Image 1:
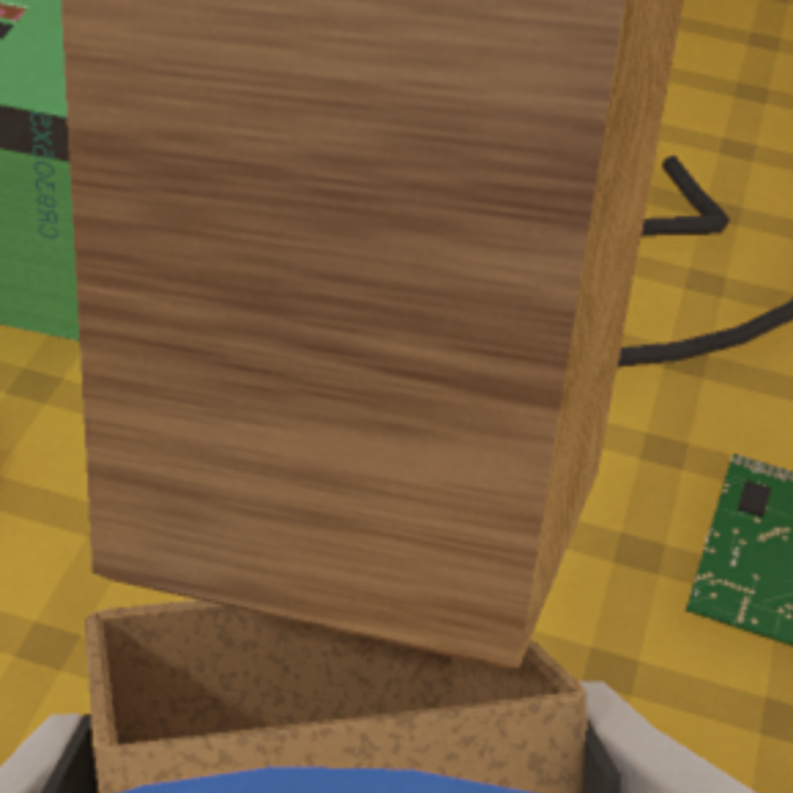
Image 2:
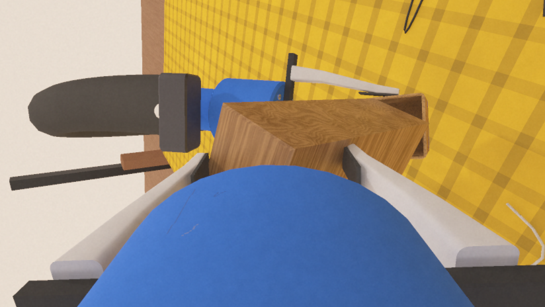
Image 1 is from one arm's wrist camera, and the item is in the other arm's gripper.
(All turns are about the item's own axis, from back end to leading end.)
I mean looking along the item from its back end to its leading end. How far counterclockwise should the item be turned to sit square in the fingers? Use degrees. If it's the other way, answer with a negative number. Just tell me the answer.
27
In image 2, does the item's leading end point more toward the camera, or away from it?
Away
